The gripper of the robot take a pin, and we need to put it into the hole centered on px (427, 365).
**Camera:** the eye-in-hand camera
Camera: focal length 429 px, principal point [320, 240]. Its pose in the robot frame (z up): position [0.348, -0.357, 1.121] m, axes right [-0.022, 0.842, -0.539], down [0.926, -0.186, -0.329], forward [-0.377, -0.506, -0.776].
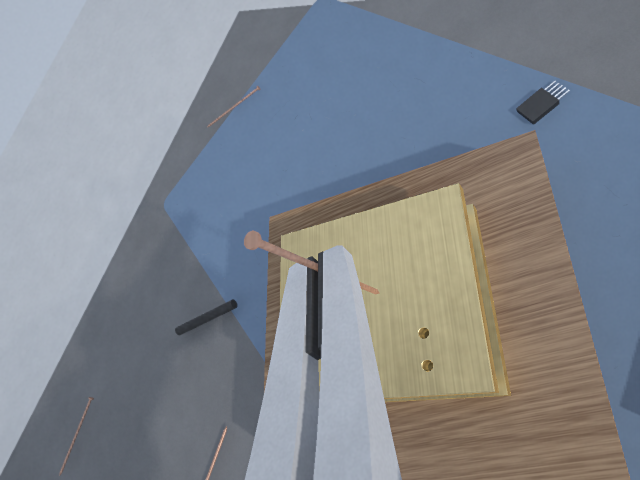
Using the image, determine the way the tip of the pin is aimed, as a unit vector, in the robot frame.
[-0.05, 0.00, -1.00]
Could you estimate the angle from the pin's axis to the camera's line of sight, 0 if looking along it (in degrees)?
27°
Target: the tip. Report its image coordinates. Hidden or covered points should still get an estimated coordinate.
[379, 293]
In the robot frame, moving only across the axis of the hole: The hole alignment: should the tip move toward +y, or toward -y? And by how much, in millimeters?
+y, 3 mm
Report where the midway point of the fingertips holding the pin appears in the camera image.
[320, 258]
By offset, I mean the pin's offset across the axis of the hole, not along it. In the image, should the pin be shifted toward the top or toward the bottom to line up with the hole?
Toward the bottom
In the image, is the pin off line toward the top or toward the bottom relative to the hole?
Toward the top
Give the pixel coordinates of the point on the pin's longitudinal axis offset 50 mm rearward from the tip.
[292, 257]
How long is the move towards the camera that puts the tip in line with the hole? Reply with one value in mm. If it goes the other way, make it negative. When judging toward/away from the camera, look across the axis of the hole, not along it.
12
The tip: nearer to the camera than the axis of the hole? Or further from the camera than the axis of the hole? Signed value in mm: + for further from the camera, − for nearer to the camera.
12
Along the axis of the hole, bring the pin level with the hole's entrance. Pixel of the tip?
[415, 312]
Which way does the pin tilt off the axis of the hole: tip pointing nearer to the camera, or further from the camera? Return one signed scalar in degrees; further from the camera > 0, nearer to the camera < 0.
1
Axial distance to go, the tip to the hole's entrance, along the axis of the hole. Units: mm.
34 mm
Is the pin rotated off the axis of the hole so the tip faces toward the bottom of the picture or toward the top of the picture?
up
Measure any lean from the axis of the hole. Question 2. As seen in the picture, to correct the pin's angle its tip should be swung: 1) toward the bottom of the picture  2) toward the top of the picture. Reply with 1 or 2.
1
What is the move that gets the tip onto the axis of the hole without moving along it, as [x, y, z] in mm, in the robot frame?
[20.7, 3.4, 0.0]
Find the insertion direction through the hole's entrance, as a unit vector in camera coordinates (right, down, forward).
[0.54, 0.33, 0.78]
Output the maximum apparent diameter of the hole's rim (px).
11 px
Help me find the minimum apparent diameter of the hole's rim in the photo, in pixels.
11 px
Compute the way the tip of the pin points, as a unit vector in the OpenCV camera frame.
[0.54, 0.28, 0.79]
